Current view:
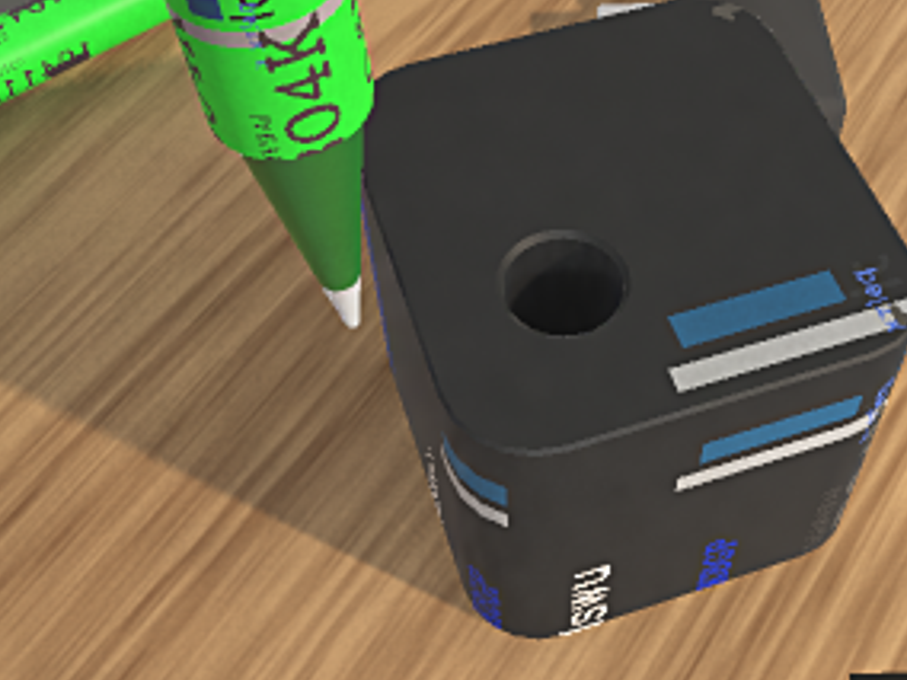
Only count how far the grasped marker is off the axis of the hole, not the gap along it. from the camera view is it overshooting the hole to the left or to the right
to the left

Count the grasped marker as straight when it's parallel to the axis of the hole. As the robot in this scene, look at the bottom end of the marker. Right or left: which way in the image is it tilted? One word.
right

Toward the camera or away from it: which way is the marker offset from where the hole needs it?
Toward

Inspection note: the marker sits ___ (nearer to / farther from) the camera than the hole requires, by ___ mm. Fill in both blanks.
Nearer to, 17 mm

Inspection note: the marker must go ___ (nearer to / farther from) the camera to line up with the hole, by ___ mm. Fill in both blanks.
Farther from, 17 mm
